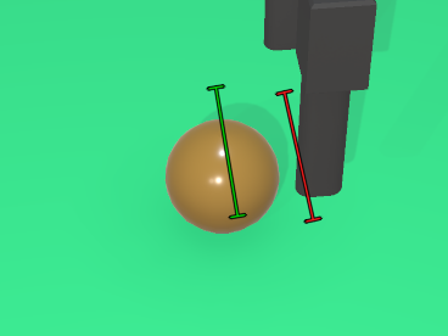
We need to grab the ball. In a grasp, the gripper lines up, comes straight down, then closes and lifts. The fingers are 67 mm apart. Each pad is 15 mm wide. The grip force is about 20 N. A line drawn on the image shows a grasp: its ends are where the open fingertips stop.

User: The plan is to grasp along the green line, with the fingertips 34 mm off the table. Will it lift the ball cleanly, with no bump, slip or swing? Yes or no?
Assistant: No
